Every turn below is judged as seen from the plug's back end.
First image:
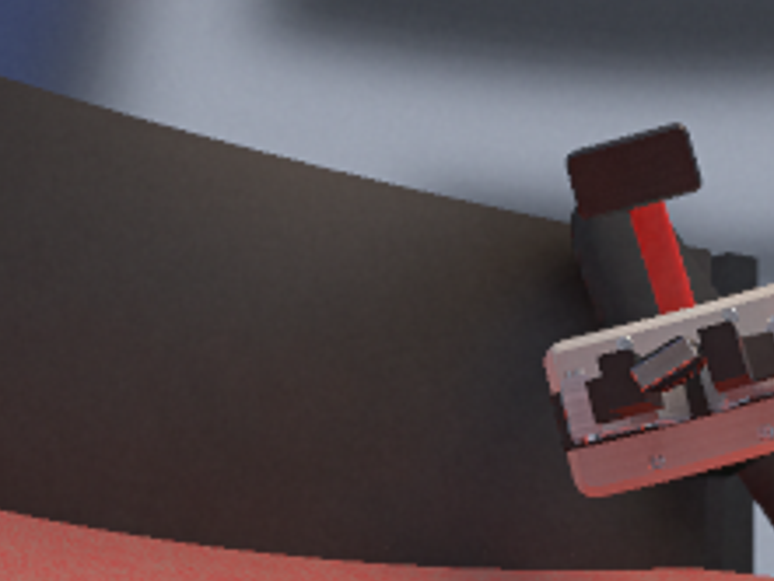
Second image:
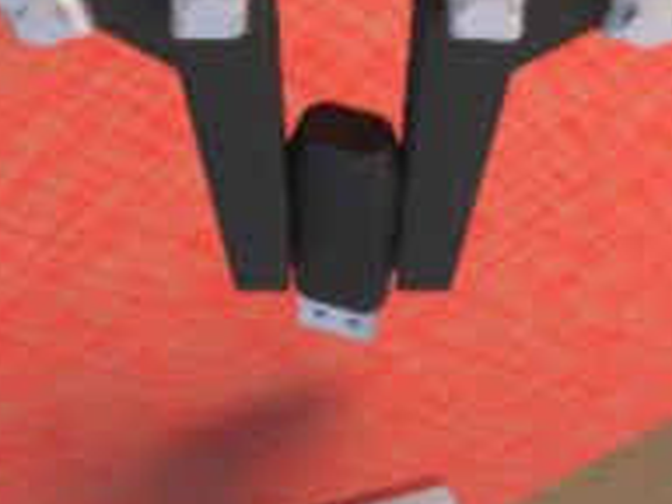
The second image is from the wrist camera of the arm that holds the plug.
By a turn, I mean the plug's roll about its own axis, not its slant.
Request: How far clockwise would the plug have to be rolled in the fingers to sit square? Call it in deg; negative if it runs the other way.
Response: -17
